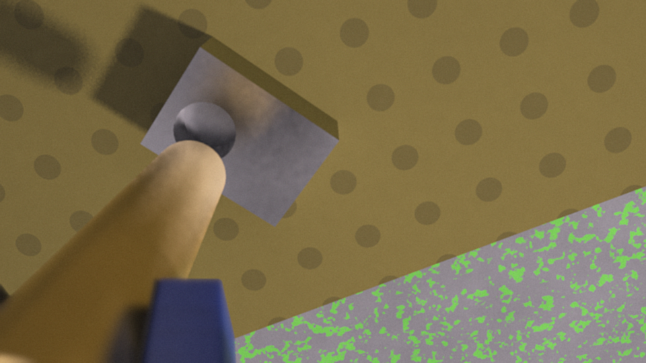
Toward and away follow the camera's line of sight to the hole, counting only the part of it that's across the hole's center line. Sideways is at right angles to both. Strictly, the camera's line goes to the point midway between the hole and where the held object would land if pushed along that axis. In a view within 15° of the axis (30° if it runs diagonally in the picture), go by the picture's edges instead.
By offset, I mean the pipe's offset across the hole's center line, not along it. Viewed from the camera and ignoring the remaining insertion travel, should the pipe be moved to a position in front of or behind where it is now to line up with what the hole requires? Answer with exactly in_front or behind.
in_front
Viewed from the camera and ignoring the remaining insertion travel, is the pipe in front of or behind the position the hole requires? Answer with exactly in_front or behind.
behind
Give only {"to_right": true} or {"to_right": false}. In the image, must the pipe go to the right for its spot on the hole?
{"to_right": false}
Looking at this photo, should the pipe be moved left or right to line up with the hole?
It should be moved left.
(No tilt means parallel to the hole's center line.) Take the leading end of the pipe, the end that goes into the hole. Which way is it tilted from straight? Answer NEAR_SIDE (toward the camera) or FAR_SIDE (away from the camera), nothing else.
FAR_SIDE
